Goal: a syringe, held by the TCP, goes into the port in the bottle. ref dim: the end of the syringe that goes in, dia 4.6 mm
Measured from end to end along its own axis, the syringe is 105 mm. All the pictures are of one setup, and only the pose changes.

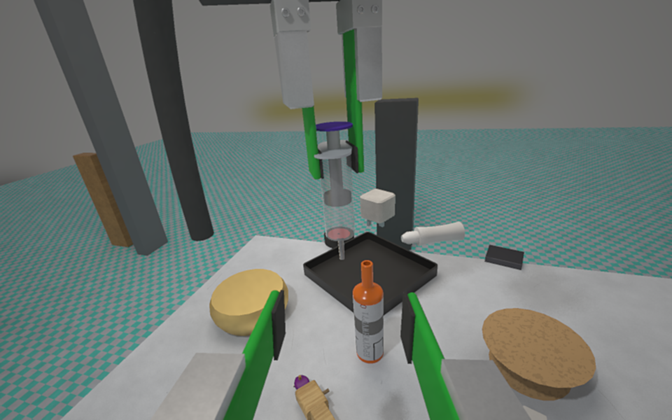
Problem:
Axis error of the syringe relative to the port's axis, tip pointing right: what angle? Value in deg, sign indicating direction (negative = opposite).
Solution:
0

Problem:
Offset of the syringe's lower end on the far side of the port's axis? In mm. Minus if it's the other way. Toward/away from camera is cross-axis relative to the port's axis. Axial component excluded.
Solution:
5.8

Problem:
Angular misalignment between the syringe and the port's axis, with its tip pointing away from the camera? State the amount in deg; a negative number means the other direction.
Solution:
0
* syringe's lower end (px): (342, 258)
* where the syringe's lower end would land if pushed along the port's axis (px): (342, 260)
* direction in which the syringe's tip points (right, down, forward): [0.07, 0.90, 0.42]

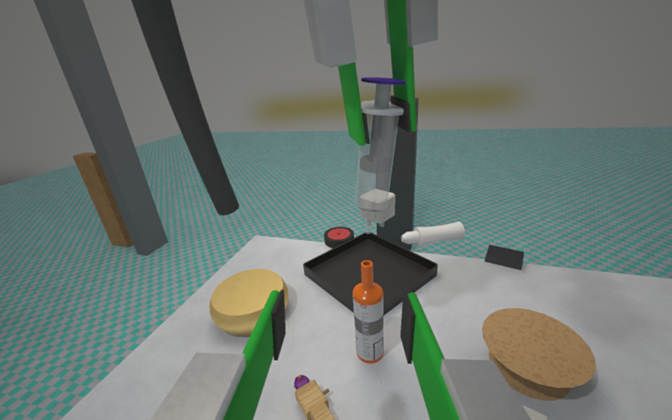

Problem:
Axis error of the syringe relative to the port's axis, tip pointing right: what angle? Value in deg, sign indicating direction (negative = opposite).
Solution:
-7

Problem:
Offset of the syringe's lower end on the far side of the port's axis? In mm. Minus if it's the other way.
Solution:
-0.9

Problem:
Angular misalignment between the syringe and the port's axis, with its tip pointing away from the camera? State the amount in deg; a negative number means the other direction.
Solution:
2
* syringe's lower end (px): (367, 232)
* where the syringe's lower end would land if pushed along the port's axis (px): (368, 264)
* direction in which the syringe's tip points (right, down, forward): [-0.04, 0.89, 0.46]

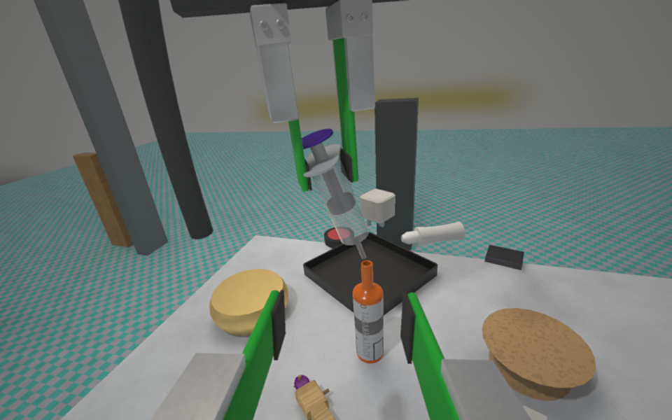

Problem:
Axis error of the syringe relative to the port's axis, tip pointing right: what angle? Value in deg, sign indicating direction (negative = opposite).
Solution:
16

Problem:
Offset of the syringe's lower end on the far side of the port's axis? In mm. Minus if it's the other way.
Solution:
7.2

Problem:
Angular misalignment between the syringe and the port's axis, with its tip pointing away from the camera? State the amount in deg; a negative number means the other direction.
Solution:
6
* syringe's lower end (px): (364, 257)
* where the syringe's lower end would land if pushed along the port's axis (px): (364, 258)
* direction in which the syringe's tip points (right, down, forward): [0.36, 0.81, 0.47]

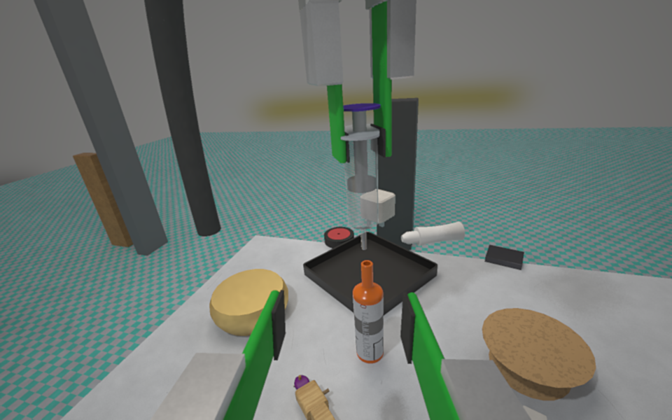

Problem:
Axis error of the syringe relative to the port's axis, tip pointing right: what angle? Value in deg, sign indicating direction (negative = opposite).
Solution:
0

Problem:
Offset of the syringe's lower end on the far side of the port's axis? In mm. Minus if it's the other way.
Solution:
1.0

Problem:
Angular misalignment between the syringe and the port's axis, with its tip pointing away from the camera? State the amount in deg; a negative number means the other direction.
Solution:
0
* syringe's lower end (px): (364, 248)
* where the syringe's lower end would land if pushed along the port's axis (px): (364, 262)
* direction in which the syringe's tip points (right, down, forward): [0.07, 0.90, 0.42]

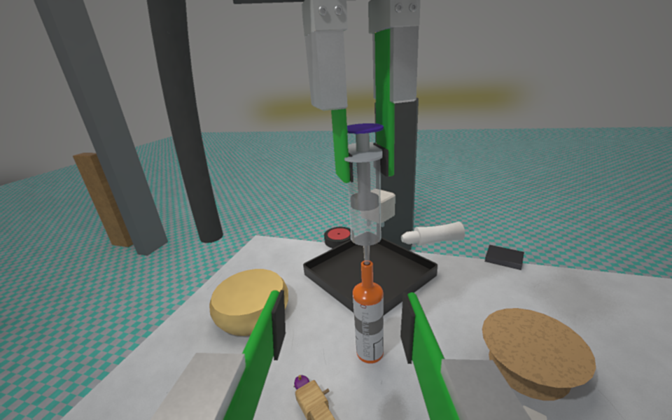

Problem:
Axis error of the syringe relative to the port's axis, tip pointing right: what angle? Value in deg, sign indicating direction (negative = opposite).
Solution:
0

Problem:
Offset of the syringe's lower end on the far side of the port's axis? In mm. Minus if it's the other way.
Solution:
0.0

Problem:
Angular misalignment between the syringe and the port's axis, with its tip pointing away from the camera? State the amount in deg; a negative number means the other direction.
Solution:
0
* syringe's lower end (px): (366, 263)
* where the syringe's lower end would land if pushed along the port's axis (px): (366, 263)
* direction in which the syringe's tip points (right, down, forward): [0.07, 0.90, 0.42]

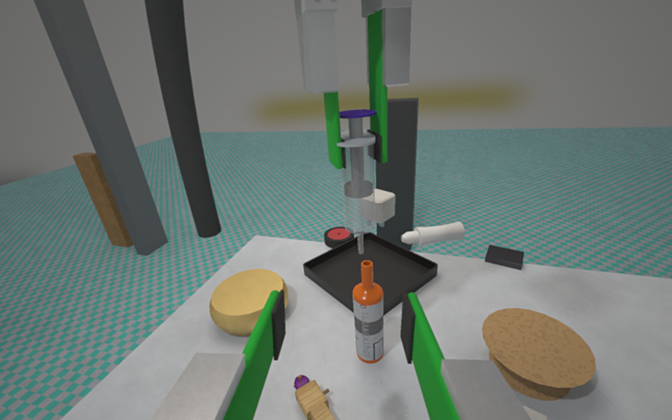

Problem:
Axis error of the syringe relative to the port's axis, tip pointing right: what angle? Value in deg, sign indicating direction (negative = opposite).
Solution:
0

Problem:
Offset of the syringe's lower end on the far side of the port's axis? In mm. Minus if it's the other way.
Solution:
1.2

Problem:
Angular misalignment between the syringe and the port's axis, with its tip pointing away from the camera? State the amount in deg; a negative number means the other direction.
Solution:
0
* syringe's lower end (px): (361, 252)
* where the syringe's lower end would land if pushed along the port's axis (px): (361, 262)
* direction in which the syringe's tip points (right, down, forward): [0.07, 0.90, 0.42]
